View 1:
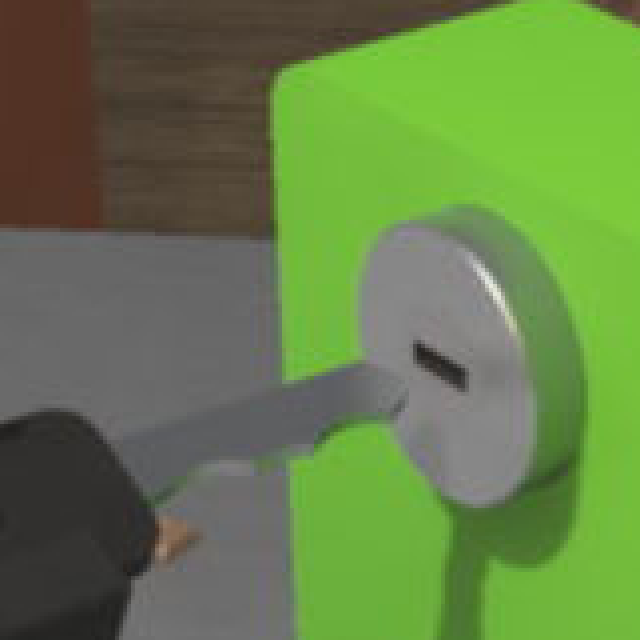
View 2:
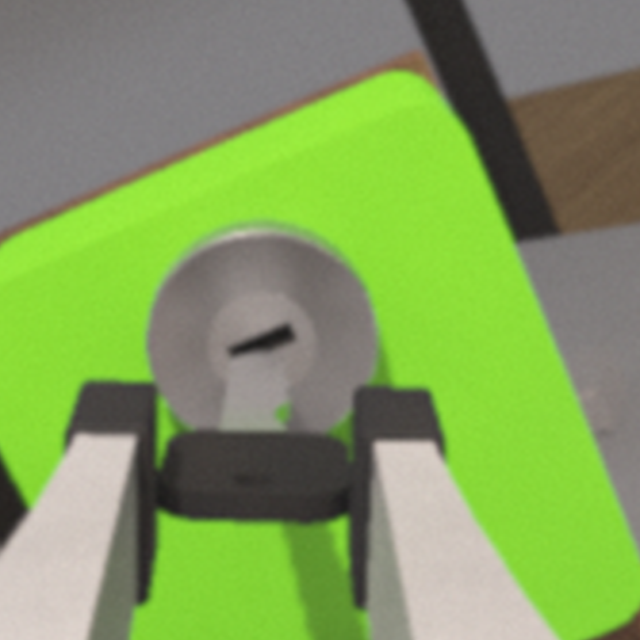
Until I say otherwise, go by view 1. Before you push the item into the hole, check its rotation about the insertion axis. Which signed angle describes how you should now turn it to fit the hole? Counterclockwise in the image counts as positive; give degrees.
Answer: +25.2°

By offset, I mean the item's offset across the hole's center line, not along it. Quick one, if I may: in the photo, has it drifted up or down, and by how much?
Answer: Down, 0.8 mm

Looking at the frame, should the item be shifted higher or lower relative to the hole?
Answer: Higher

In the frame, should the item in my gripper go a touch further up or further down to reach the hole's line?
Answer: up
